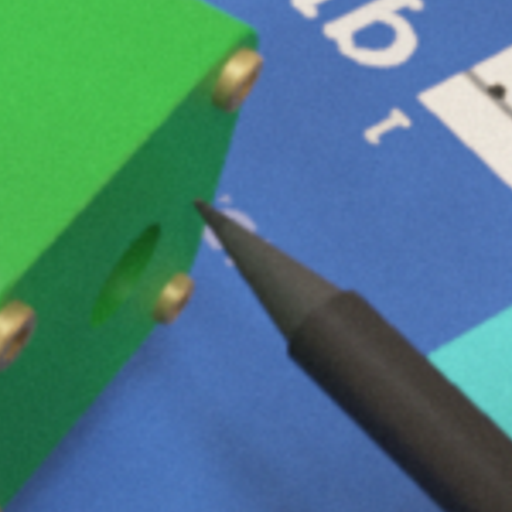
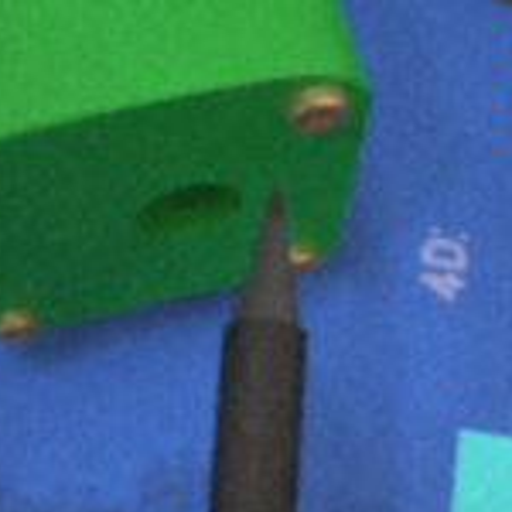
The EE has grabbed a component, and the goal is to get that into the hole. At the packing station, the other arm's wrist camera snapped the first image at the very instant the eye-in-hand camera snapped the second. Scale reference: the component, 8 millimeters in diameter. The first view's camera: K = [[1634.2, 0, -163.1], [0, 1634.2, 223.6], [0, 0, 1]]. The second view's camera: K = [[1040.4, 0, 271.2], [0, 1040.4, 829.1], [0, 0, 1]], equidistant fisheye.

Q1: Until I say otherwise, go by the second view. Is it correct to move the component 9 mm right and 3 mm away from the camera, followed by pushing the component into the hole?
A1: No. That move goes the wrong way. Swing the component's rear end 17° right and 5° away from the camera, pivoting on its leading end. Move the component 9 mm left and 3 mm away from the camera. Then slide it straight in.
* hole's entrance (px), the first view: (125, 275)
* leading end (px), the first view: (196, 201)
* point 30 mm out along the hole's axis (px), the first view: (427, 465)
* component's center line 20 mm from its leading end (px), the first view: (354, 354)
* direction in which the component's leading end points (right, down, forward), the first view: [-0.55, -0.65, 0.53]
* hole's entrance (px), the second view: (189, 211)
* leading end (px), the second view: (276, 190)
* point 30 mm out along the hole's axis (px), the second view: (258, 483)
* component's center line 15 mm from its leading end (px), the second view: (266, 323)
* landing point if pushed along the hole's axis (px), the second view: (272, 178)
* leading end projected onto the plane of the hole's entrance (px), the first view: (183, 193)
